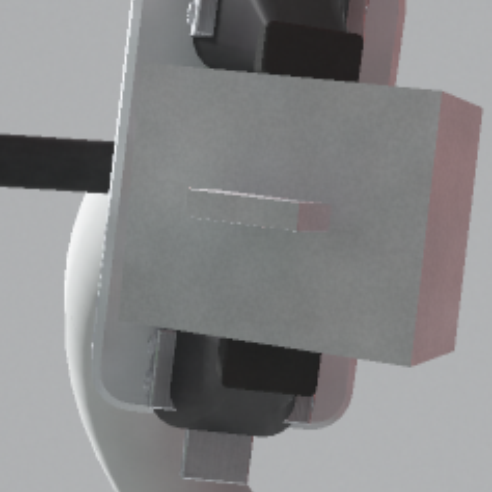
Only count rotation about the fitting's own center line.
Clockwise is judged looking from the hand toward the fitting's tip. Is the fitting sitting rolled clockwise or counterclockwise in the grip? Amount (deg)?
Clockwise, 2°

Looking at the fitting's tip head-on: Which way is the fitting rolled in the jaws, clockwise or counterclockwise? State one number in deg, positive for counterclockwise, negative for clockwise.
2

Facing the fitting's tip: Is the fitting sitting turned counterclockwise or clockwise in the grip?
Counterclockwise
